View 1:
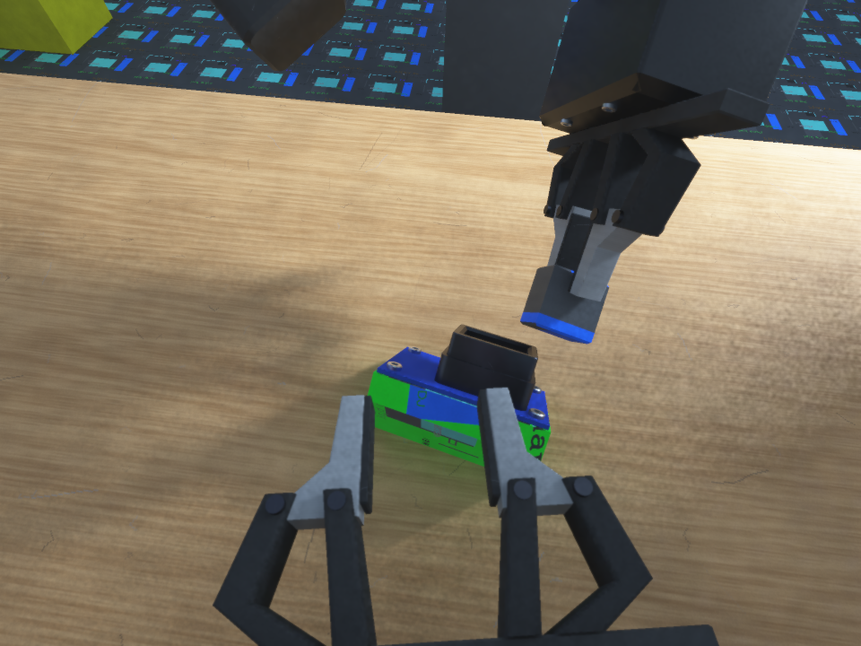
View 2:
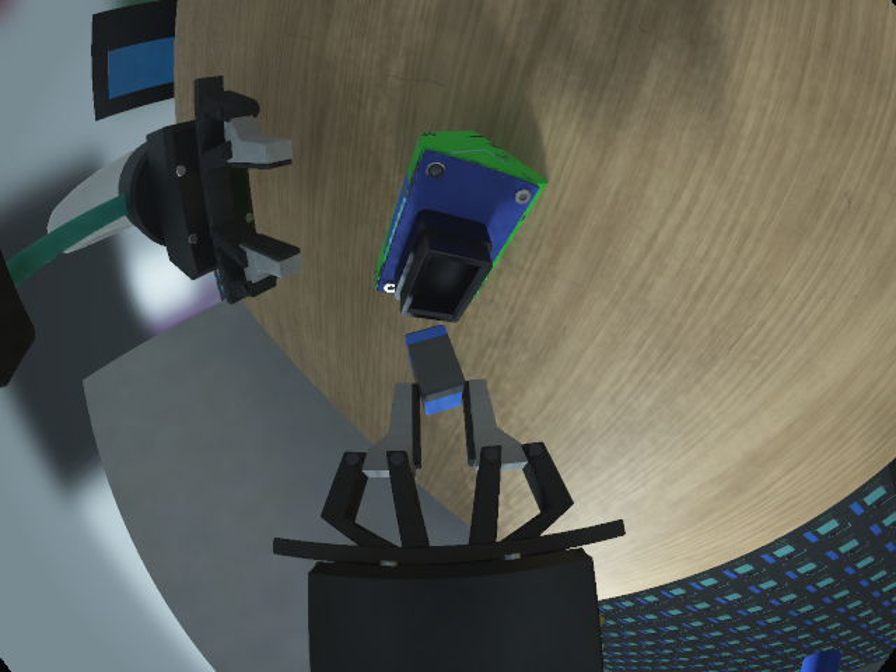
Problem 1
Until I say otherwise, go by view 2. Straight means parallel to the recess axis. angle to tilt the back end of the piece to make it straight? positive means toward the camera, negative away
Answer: +6.0°

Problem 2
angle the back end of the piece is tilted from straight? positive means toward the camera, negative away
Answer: -6.0°

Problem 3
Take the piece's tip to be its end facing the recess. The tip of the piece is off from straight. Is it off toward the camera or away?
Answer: toward

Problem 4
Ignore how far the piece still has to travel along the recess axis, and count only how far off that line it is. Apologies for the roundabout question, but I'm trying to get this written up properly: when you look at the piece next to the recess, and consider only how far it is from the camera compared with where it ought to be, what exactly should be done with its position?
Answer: Move it closer to the camera

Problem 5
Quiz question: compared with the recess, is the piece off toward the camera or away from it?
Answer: Away from it

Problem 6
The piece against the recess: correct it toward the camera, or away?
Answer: toward the camera

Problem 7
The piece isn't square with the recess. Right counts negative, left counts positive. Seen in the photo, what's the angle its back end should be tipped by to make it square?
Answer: 11.3°

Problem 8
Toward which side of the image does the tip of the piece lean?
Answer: Left

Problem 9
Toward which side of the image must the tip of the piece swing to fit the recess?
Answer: Right

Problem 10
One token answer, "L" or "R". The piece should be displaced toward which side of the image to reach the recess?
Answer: R

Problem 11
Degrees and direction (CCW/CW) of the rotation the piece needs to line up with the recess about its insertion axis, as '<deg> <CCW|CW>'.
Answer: 21.4 CW

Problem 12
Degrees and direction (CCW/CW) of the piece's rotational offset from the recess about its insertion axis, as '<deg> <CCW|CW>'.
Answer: 21.4 CCW
